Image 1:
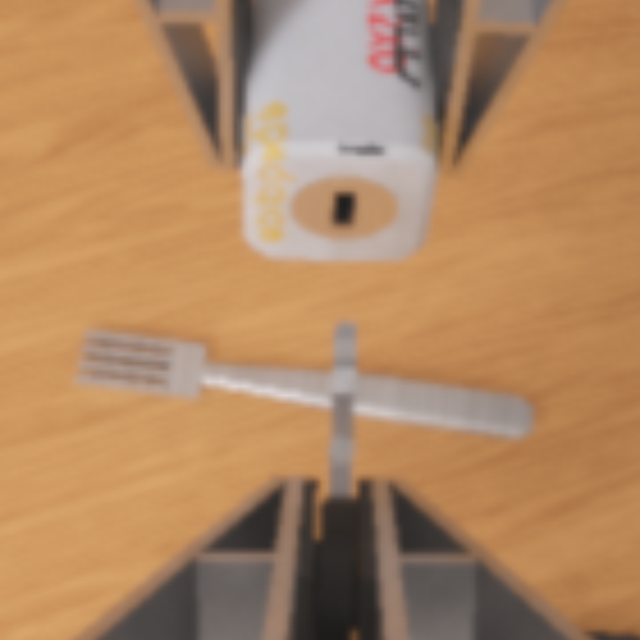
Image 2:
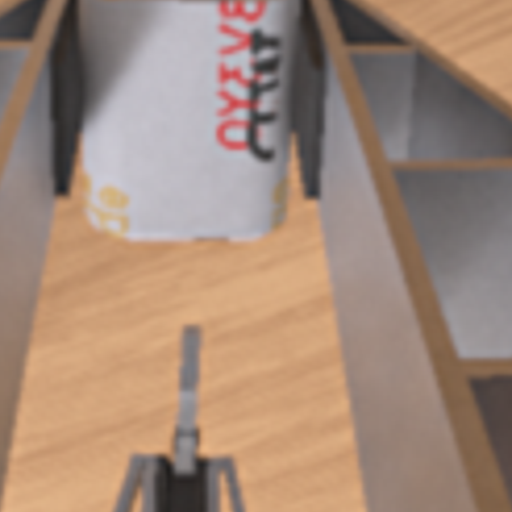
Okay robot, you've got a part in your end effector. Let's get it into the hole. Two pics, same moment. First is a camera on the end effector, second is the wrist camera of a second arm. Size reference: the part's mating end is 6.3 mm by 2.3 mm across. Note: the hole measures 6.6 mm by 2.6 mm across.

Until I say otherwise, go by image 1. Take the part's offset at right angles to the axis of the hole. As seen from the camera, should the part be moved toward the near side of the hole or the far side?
far
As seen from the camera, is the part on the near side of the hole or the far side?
near
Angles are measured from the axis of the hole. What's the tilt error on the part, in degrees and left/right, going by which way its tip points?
2° right
